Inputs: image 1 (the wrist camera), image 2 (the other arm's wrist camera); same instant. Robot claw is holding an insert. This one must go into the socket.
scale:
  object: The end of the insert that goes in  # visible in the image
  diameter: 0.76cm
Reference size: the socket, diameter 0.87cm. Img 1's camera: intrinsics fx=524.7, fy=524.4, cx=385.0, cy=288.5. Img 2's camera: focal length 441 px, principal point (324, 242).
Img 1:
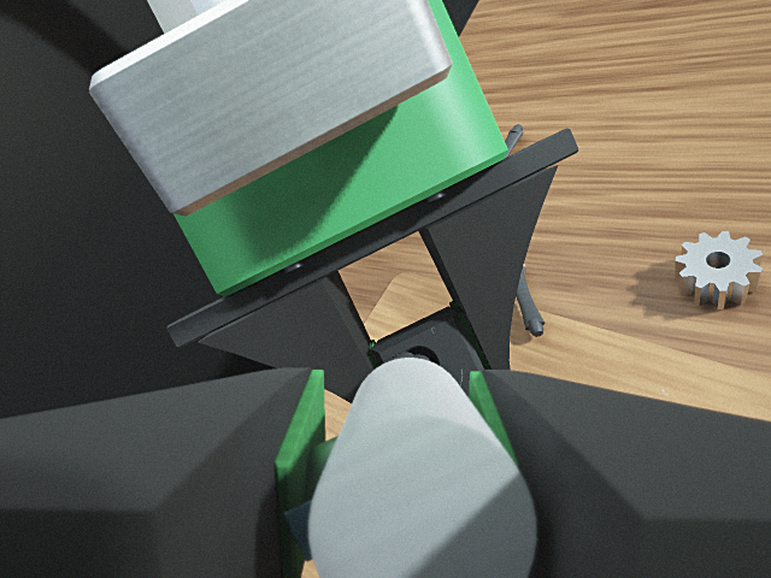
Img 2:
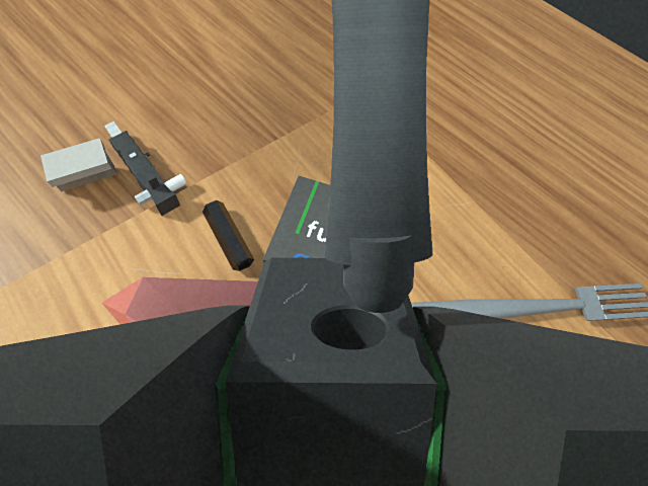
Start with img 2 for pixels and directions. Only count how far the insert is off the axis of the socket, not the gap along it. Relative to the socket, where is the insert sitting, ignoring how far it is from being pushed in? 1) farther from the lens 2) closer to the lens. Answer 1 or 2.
2
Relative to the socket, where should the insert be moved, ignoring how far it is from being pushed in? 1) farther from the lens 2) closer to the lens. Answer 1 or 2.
1
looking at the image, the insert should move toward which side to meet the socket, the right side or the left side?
the left side
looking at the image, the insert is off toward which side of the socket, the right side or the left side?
the right side
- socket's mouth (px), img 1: (419, 365)
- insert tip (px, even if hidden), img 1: (404, 368)
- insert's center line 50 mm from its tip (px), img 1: (410, 420)
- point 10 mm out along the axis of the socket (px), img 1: (419, 372)
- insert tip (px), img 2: (378, 299)
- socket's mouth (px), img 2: (350, 325)
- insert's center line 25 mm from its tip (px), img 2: (380, 57)
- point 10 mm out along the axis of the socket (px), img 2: (351, 249)
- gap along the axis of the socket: 4.5 mm
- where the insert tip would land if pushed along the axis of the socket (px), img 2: (376, 333)
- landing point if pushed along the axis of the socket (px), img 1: (405, 365)
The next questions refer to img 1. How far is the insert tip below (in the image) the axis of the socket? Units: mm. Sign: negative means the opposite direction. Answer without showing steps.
-0.1
